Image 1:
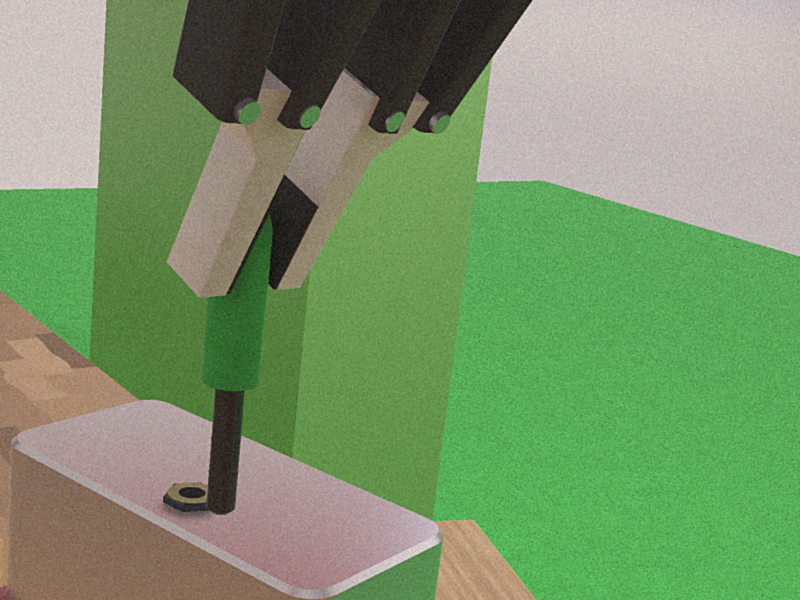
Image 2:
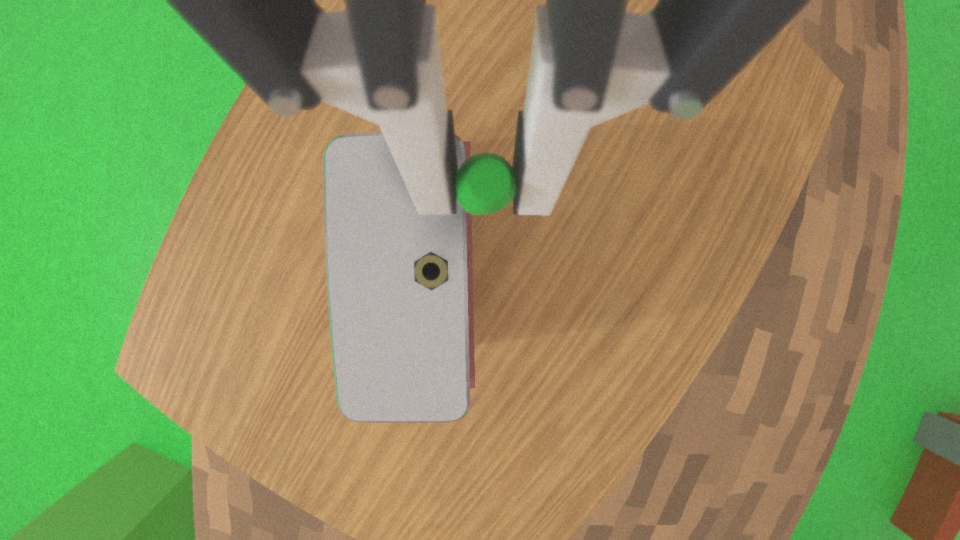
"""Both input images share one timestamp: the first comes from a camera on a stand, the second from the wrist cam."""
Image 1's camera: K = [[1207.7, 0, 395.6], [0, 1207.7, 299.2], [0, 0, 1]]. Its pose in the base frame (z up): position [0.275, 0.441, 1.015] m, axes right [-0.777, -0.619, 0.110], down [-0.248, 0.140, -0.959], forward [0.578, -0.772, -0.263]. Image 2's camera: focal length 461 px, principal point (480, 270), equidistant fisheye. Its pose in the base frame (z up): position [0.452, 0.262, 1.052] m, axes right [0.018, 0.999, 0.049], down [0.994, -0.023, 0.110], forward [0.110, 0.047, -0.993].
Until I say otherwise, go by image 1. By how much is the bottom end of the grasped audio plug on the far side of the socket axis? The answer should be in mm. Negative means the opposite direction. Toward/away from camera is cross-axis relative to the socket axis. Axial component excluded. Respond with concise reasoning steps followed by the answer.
Tip at (220, 510), socket at (192, 492)
Gap along the axis ≈ 9.7 mm
Pushed straight in, it lands at (217, 551)
Its miss has a component of 56.9 px closer to the camera
Scale that way ≈ 1.95 px/mm
Offset = 56.9 / 1.95 = 29.2 mm
=> -29.2
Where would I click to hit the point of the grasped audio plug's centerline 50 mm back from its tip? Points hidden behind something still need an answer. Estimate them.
(237, 289)
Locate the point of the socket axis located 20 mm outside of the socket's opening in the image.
(197, 415)
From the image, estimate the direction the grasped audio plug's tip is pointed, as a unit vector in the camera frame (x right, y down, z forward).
[-0.11, 0.96, 0.26]
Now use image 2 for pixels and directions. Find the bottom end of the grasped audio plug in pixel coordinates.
(474, 197)
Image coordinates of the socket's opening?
(431, 271)
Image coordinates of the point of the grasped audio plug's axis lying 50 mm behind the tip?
(482, 187)
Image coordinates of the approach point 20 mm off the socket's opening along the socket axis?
(427, 278)
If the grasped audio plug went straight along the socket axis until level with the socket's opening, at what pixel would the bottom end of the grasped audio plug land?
(473, 199)
